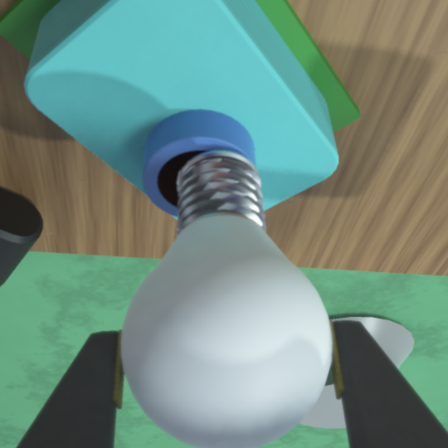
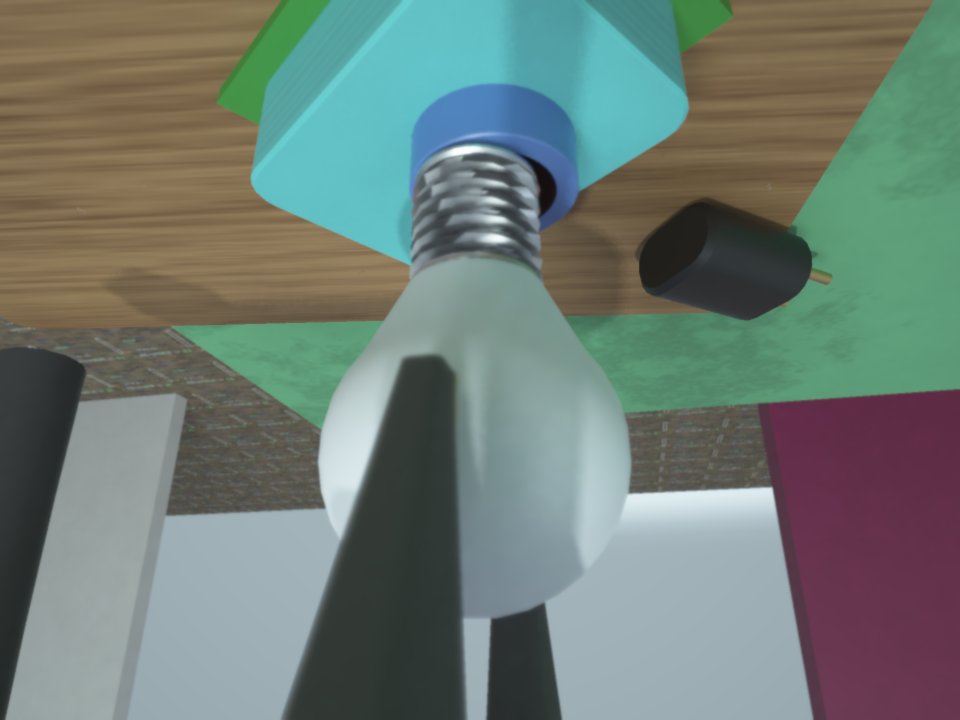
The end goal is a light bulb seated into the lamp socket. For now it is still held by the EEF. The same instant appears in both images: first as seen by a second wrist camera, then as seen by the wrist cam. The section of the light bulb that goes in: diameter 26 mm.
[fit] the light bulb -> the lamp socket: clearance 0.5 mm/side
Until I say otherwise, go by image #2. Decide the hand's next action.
Move the light bulb 4 mm right and 5 mm to the far side. Then push it straight in.
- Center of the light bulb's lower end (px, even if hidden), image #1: (219, 180)
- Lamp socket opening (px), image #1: (200, 183)
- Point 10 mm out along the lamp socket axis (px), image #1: (200, 207)
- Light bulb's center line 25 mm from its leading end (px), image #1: (221, 243)
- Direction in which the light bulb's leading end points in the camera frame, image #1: [-0.04, -0.83, 0.56]
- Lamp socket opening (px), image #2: (493, 194)
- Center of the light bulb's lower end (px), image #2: (476, 184)
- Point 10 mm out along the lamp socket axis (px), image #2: (494, 233)
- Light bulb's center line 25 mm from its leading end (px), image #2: (475, 290)
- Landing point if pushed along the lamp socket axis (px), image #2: (476, 178)
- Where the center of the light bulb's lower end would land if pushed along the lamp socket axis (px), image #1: (218, 176)
